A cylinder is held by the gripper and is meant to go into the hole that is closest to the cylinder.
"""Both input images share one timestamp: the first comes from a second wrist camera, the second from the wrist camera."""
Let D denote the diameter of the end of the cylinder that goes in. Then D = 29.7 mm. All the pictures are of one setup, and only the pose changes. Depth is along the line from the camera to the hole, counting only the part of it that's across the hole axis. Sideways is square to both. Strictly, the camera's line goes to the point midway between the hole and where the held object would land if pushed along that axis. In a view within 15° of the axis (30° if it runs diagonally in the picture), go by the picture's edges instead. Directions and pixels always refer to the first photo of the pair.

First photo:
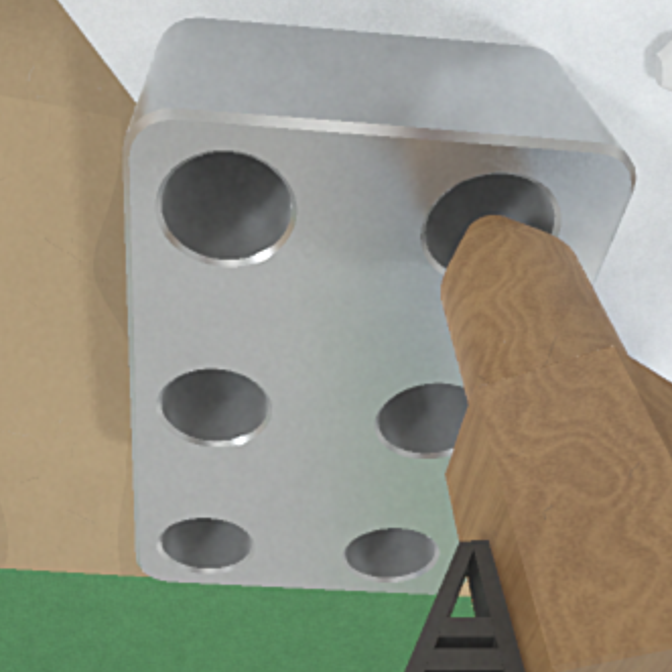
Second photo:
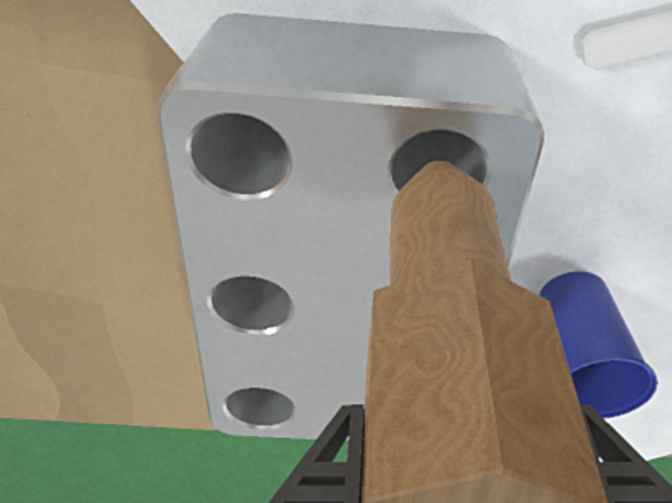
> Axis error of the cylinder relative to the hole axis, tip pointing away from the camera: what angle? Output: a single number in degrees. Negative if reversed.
0

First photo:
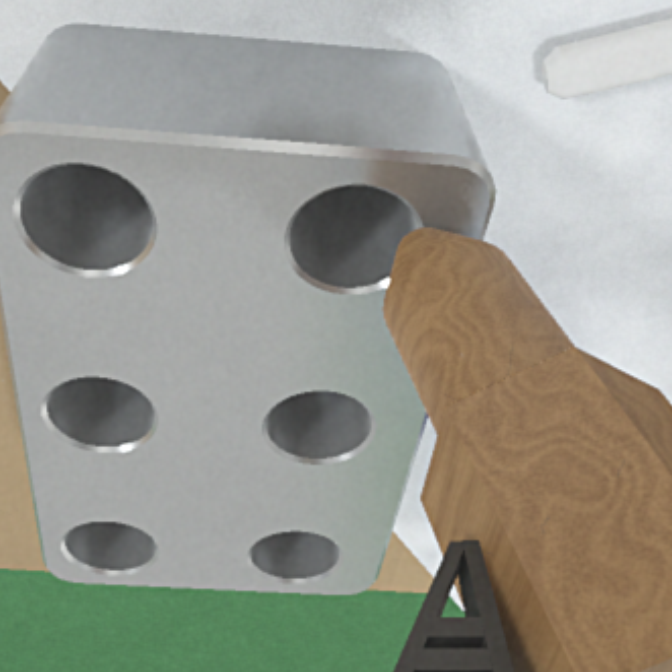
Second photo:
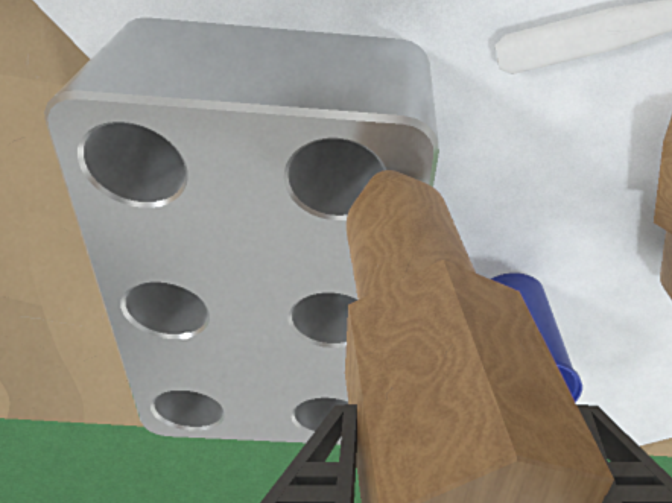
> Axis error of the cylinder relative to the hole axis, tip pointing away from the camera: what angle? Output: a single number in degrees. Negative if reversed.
+1

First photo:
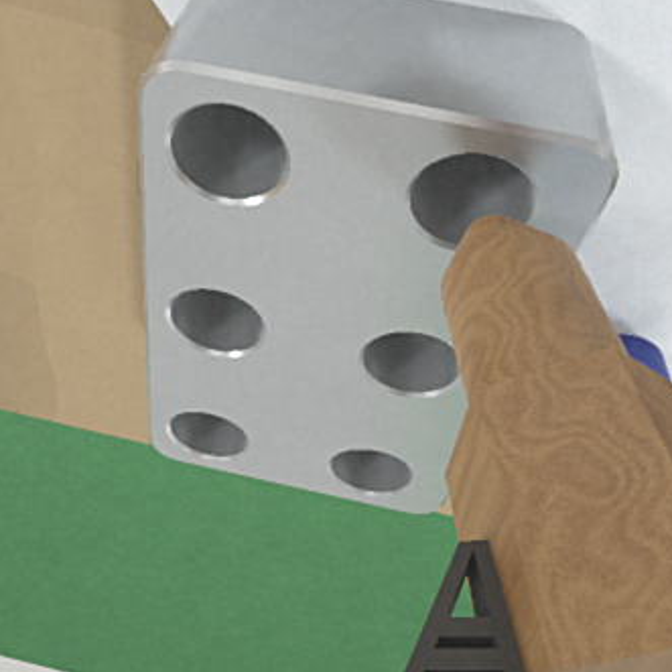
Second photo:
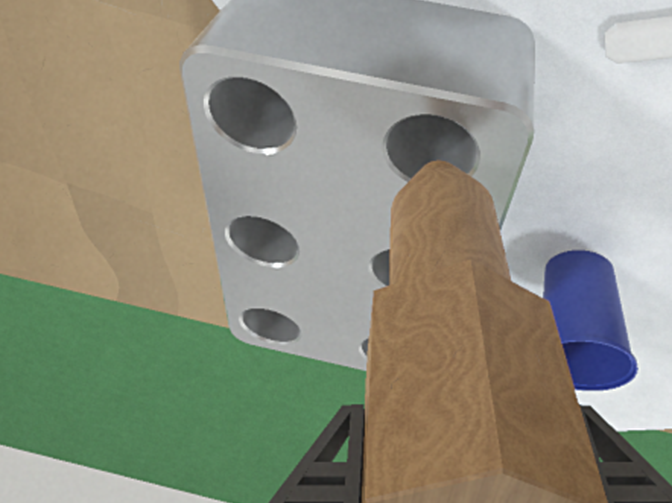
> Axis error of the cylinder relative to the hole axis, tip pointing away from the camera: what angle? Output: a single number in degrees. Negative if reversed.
+6

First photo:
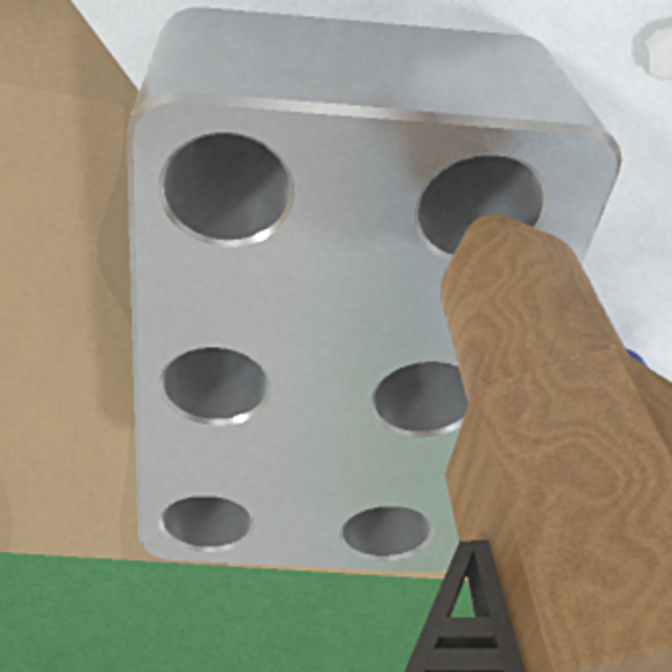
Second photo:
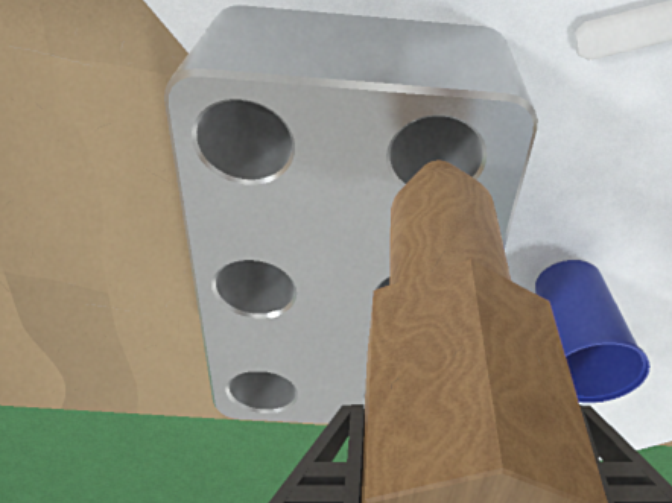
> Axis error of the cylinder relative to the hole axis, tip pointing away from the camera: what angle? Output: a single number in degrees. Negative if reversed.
0

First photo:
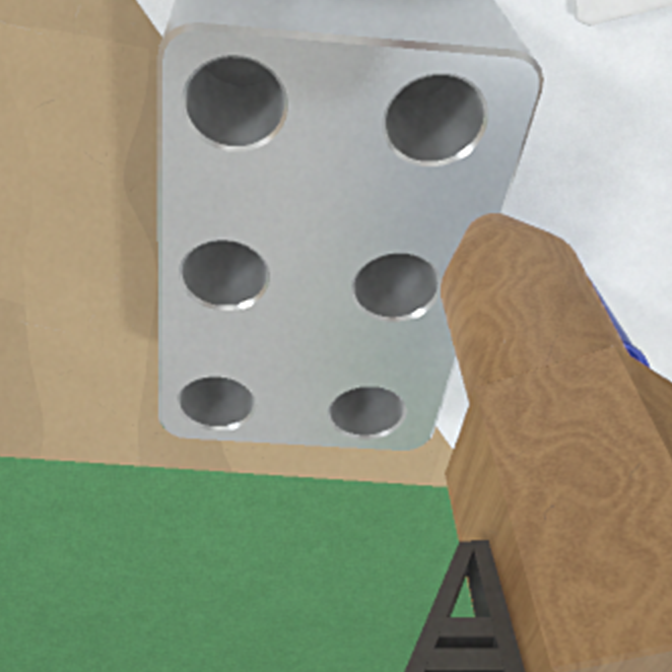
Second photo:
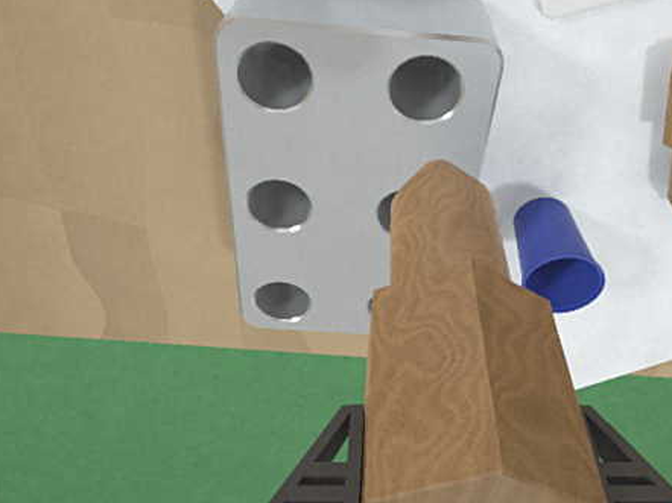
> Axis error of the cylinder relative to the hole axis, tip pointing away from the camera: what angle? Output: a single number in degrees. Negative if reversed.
0
